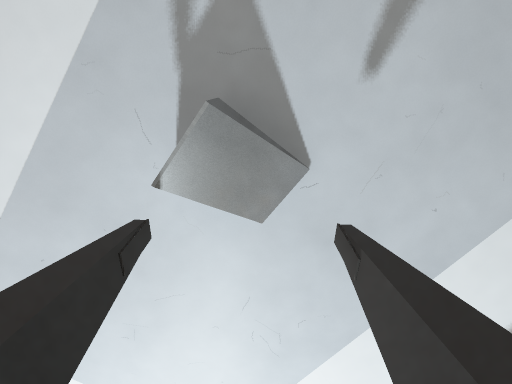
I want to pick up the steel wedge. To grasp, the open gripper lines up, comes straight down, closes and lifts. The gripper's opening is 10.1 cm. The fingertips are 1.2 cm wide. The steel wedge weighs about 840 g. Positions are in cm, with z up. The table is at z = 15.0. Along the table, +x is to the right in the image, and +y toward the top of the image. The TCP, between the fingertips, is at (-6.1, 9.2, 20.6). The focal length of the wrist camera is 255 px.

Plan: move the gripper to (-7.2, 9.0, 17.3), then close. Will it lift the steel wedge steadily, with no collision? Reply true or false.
false

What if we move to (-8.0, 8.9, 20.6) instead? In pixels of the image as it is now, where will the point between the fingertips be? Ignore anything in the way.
(209, 234)
